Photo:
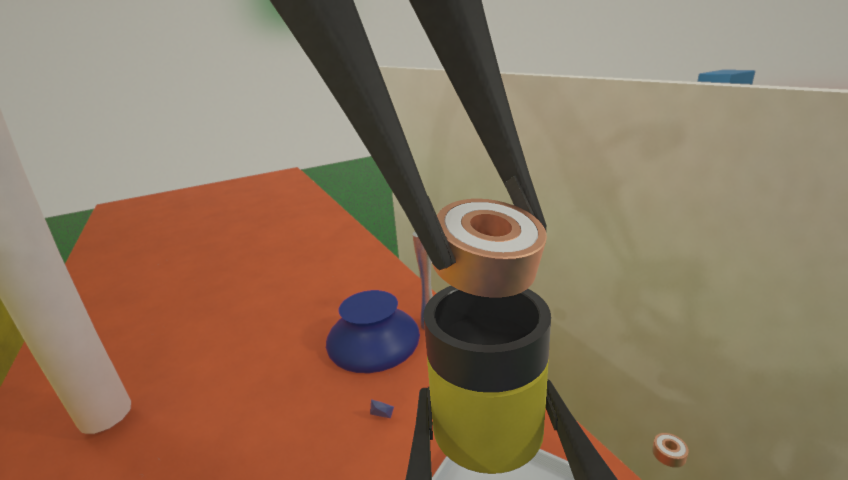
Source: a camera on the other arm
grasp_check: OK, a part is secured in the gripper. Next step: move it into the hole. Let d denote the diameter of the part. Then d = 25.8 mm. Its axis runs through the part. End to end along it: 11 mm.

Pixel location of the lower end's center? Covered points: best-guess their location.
x=483, y=262
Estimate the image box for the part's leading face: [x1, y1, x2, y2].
[431, 234, 535, 297]
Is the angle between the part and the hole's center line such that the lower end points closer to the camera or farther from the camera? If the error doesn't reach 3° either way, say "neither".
farther
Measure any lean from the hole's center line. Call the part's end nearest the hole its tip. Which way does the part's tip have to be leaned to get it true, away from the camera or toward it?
Toward
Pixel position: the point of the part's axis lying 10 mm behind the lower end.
x=490, y=228
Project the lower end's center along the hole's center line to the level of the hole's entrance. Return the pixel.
x=483, y=311
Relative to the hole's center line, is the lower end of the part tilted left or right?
left
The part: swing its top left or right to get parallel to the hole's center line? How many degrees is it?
10° left
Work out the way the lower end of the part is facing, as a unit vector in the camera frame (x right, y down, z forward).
[-0.09, 0.83, 0.55]
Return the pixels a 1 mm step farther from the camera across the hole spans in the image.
2.2
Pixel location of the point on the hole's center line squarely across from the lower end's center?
x=485, y=262
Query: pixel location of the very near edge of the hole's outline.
x=486, y=344
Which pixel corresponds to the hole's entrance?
x=486, y=311
